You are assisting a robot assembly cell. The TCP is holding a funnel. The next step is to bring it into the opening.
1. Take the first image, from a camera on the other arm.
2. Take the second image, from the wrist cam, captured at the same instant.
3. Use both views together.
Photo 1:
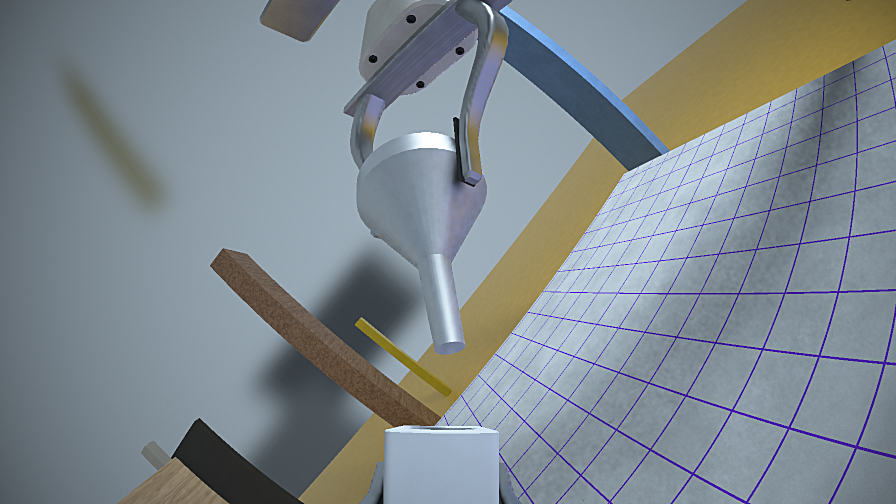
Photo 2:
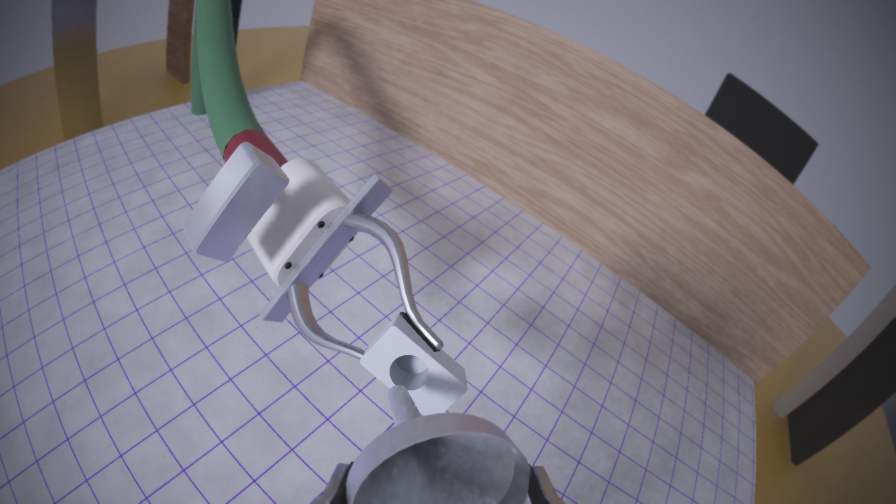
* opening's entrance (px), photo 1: (442, 428)
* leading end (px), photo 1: (450, 348)
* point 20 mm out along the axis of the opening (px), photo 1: (443, 364)
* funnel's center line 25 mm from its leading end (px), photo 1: (437, 281)
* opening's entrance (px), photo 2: (408, 373)
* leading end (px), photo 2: (397, 394)
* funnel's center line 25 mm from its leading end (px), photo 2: (409, 422)
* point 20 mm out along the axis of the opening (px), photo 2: (405, 389)
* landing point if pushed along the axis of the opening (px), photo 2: (403, 373)
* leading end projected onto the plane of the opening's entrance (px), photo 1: (449, 429)

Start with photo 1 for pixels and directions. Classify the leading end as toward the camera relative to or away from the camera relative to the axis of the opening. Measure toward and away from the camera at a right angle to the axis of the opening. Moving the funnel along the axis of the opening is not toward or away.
toward

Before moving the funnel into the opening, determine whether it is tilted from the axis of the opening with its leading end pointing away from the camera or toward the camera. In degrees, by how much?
13 deg toward

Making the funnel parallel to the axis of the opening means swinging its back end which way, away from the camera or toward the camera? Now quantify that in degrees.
13 deg toward

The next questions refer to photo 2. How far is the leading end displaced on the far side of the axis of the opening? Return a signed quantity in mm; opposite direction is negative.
+0.9

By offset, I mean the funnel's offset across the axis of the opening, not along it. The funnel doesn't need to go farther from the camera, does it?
No, it doesn't.
